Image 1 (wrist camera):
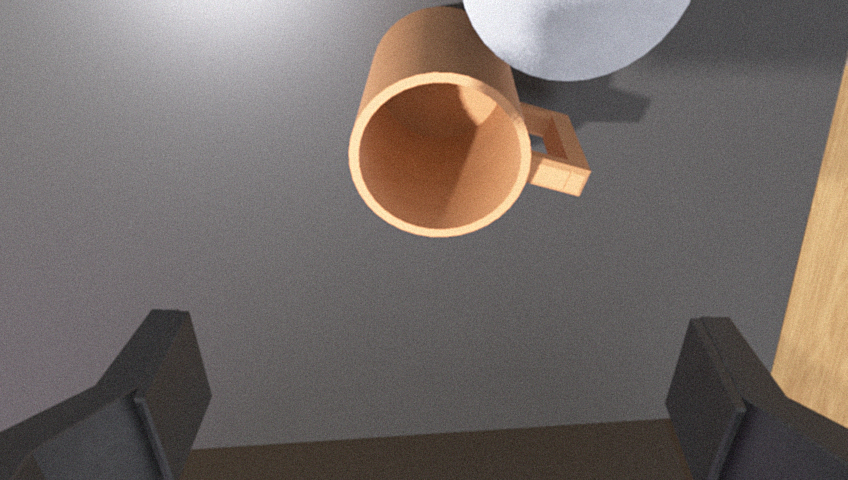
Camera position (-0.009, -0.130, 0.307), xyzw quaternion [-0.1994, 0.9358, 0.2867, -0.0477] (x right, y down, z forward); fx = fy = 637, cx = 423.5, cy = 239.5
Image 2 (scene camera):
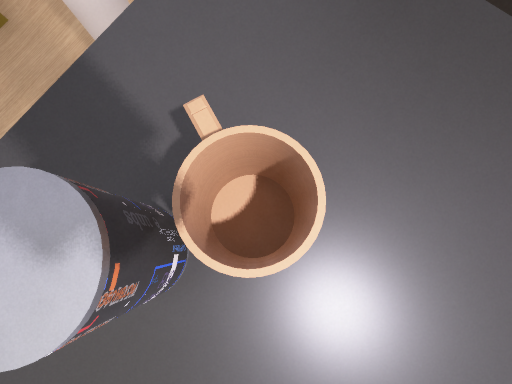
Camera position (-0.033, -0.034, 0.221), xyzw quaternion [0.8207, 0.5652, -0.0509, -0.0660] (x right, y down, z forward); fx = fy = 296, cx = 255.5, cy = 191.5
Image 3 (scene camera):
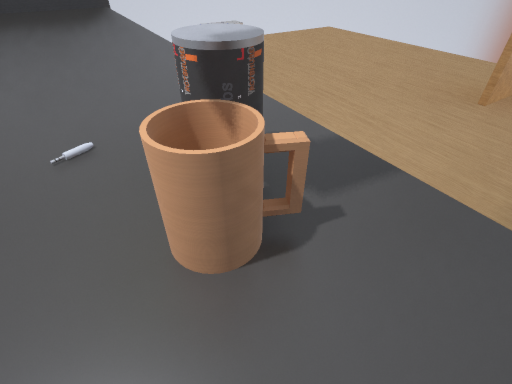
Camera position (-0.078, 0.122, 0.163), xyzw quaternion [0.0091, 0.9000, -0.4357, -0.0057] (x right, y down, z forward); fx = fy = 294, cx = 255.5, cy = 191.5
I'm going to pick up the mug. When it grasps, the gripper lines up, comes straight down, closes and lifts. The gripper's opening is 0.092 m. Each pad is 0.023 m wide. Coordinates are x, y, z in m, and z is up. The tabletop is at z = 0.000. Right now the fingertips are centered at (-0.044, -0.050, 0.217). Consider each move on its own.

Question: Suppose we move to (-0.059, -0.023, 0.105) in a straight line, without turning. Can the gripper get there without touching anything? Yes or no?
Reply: Yes

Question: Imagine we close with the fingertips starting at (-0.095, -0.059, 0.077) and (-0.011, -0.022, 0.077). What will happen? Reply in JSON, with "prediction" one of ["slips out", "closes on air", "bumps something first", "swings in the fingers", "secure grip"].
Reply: {"prediction": "secure grip"}

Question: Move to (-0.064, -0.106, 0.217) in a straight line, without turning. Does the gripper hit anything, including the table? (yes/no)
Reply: no
